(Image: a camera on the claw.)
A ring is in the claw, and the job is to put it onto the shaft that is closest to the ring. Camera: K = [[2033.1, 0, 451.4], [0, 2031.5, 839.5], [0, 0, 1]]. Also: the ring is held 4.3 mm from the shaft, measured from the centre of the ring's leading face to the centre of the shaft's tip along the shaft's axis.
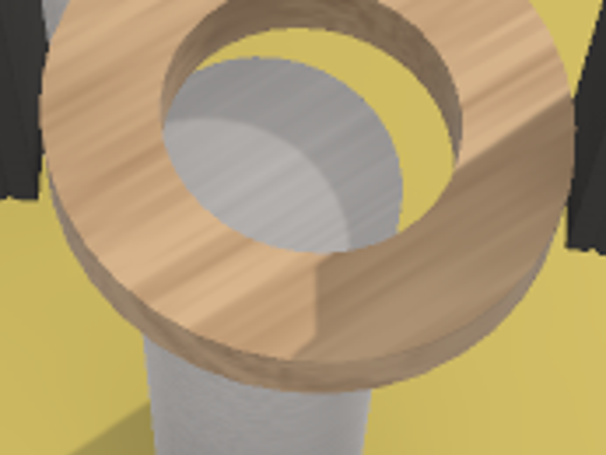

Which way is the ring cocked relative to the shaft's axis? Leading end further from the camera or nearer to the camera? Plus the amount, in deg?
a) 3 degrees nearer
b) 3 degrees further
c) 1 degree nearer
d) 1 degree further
a

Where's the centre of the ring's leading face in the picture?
(308, 157)

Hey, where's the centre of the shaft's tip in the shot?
(265, 182)

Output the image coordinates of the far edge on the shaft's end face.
(270, 57)

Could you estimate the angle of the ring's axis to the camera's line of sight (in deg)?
32

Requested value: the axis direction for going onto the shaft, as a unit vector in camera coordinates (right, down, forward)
[-0.10, 0.18, 0.98]

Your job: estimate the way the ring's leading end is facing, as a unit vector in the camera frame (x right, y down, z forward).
[-0.12, 0.23, 0.97]
